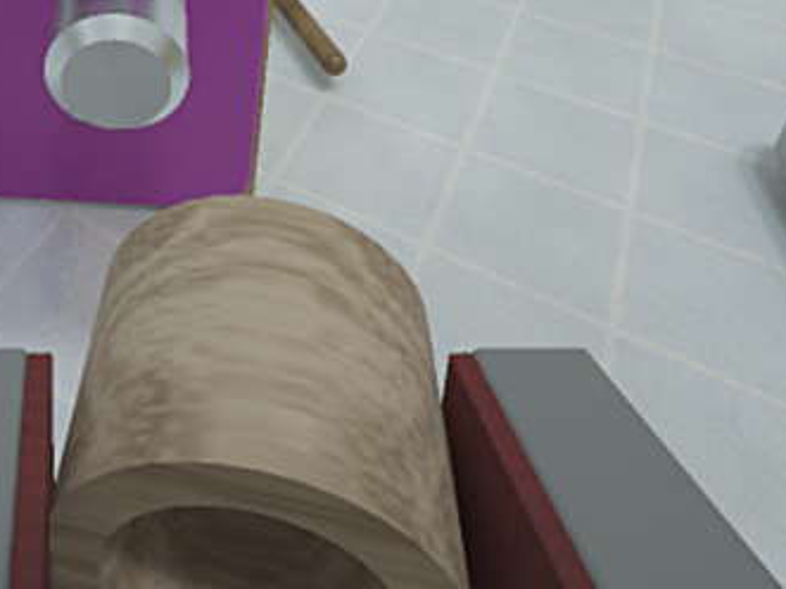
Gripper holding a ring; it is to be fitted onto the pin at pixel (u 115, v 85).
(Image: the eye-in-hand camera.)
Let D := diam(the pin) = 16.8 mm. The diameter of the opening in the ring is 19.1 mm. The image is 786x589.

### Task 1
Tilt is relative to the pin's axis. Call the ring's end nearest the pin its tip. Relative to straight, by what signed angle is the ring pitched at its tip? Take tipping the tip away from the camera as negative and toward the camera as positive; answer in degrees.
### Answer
-2.0°

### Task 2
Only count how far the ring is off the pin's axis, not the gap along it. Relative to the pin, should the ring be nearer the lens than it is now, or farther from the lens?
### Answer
Nearer

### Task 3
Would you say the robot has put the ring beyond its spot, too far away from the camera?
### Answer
Yes

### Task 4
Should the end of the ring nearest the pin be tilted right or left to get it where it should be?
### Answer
left

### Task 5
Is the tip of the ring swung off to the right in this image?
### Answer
Yes.

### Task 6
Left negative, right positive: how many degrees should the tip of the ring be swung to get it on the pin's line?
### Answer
-8.4°

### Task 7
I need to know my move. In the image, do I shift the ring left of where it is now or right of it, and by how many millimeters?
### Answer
Left of it, 13.5 mm

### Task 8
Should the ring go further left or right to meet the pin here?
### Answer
left

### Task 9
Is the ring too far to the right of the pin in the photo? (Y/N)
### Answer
Y
